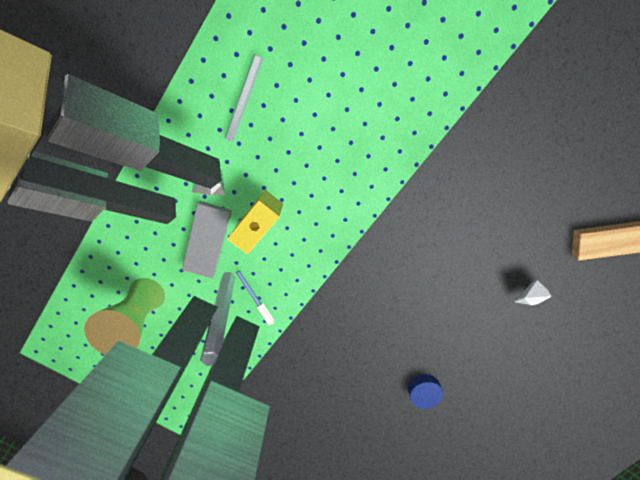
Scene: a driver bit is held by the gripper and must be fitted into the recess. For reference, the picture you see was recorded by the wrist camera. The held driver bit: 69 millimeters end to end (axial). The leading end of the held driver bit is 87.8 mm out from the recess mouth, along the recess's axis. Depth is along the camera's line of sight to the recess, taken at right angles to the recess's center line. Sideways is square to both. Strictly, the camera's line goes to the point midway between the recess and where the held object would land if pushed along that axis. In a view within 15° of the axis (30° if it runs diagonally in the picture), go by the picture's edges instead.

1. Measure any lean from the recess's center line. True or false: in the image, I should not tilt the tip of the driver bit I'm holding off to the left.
True

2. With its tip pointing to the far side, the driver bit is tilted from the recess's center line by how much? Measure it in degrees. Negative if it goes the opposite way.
-1

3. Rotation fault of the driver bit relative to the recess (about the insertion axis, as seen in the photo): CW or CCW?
CCW

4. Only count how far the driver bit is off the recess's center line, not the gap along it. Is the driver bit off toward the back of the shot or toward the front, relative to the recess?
Toward the back
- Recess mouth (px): [254, 226]
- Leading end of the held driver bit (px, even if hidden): [228, 277]
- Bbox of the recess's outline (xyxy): [249, 221, 259, 231]
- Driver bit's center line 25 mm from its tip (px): [223, 301]
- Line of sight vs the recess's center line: 21 degrees
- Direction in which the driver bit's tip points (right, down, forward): [-0.10, -0.42, 0.90]
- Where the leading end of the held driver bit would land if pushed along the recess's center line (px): [252, 228]
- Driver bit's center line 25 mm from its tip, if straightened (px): [217, 298]
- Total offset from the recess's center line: 2 mm
